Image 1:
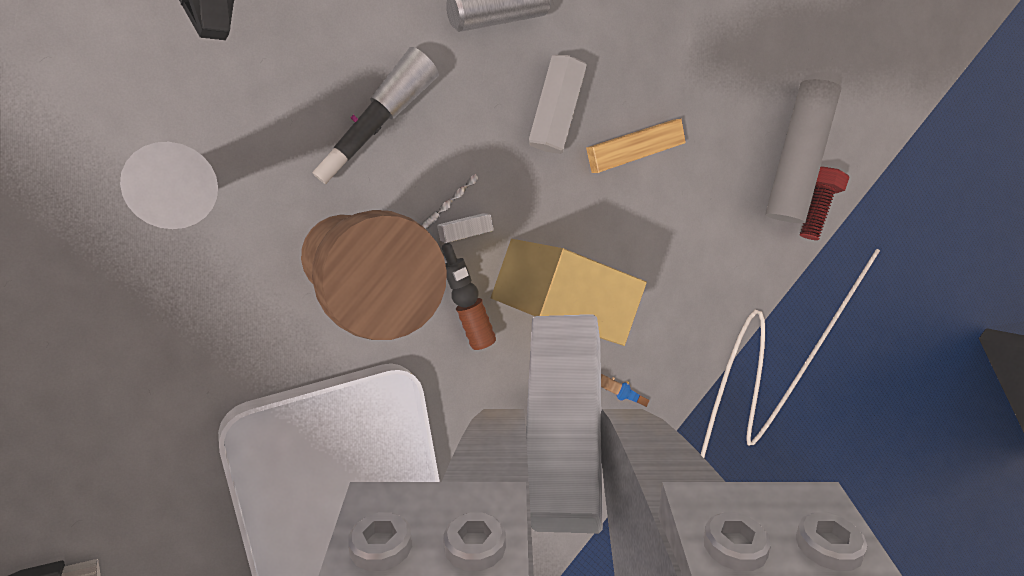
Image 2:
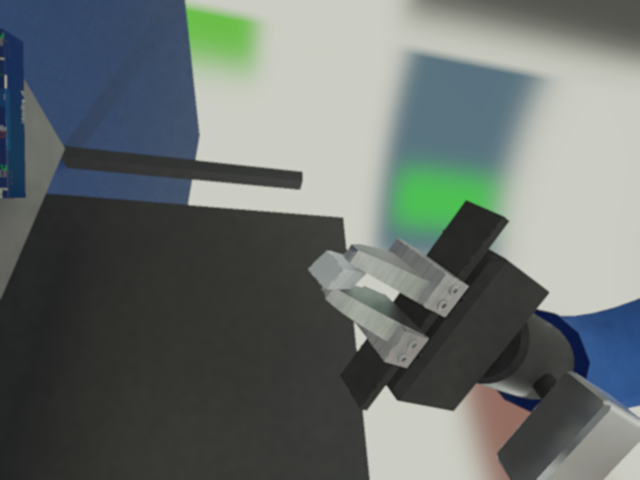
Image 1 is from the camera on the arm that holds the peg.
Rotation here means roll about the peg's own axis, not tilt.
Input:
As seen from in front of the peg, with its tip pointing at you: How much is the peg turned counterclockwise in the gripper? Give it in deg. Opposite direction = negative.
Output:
-10
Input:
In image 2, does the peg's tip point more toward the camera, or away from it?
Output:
Toward
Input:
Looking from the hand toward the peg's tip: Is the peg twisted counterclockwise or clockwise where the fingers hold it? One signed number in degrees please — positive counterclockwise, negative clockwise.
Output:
10
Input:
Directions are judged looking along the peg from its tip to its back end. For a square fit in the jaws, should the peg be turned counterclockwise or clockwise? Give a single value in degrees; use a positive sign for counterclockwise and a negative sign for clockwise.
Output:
10
